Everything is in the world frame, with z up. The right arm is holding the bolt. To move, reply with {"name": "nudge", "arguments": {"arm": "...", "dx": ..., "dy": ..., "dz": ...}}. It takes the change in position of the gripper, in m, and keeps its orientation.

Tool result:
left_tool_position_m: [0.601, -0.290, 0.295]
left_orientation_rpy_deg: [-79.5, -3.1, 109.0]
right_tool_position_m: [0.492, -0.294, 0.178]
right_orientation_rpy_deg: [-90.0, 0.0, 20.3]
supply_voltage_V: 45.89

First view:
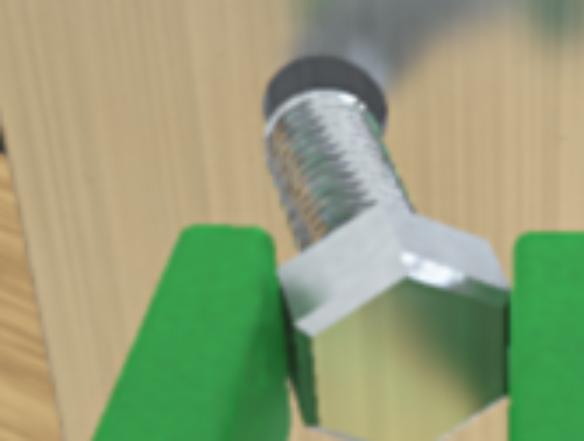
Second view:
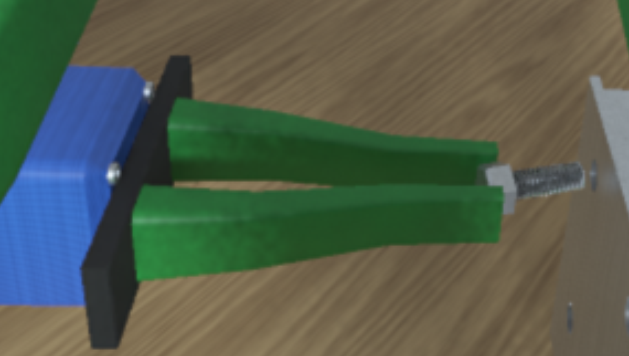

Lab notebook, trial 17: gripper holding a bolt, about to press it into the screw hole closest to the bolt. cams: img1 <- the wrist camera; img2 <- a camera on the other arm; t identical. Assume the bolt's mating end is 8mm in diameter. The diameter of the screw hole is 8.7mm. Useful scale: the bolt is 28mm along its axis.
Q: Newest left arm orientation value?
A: [-79.5, -3.1, 109.0]
